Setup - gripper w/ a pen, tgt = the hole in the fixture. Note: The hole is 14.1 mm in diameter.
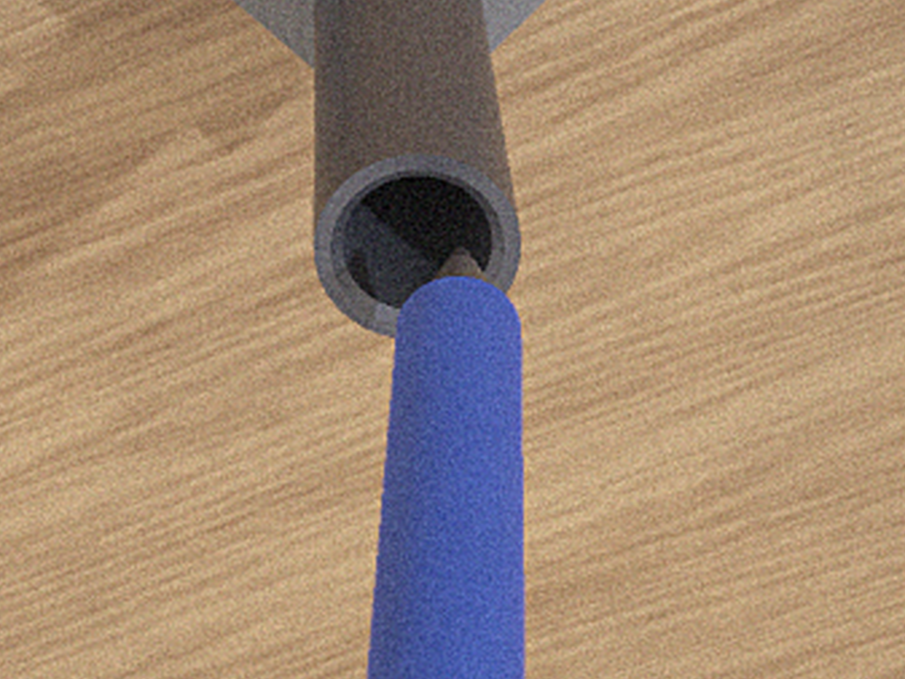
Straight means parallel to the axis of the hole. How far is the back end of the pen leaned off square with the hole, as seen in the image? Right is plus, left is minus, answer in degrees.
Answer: -4°
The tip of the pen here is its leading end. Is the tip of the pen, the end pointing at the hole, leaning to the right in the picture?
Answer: Yes
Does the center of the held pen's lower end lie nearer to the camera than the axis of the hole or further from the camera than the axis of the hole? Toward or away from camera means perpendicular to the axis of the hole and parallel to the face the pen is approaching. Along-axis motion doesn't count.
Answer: Nearer
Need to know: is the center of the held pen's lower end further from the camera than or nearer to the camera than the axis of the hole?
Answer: Nearer
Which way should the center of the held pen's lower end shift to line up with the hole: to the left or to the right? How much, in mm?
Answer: 4 mm left
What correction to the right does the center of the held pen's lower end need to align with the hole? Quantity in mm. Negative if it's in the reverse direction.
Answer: -4
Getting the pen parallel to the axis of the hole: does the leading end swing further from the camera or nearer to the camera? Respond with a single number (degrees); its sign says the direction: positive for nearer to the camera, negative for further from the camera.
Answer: +1
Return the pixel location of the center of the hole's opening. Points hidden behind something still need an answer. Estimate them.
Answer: (417, 249)
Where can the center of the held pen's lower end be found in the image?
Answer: (461, 251)
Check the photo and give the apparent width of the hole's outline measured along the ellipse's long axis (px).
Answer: 151
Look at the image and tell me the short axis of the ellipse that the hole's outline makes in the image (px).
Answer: 134
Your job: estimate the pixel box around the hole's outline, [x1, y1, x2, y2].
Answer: [342, 181, 492, 315]
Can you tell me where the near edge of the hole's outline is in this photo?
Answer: (410, 181)
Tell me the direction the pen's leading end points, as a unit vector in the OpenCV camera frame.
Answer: [0.03, -0.58, 0.81]
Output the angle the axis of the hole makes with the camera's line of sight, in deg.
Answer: 28
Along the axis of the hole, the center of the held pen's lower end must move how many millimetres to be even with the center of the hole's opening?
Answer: 7 mm
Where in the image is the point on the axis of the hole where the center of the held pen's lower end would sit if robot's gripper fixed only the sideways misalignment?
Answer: (420, 287)
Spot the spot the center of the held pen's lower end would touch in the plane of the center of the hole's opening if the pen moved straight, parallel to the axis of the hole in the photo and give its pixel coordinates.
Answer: (457, 214)
